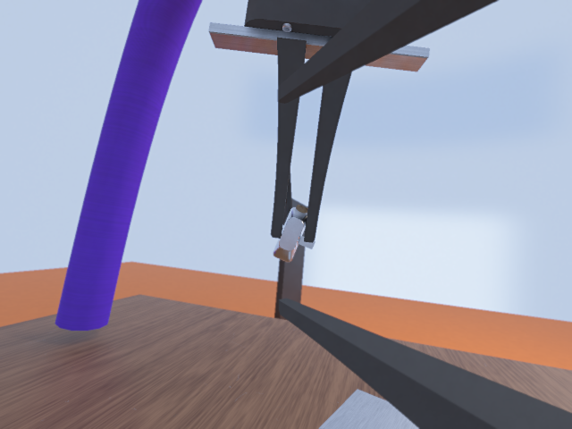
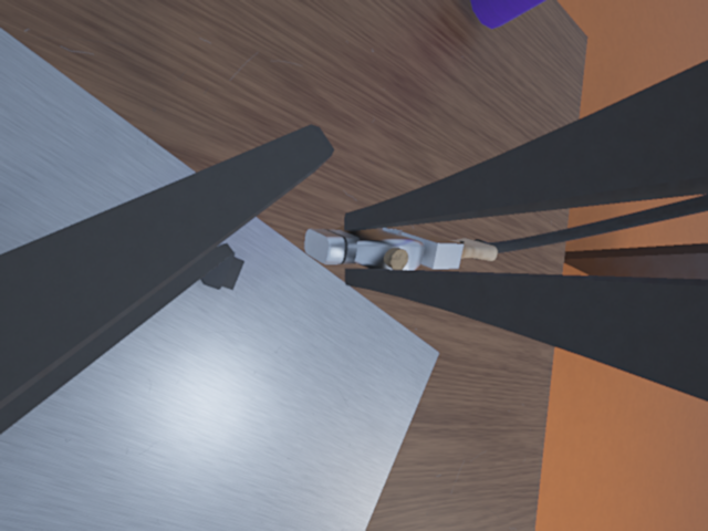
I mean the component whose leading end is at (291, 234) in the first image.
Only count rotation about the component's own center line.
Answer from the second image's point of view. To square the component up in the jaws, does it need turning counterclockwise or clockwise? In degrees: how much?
counterclockwise, 15°
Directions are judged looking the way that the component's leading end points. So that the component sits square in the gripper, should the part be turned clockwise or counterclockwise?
clockwise
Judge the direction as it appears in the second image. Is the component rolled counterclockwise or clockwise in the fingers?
clockwise
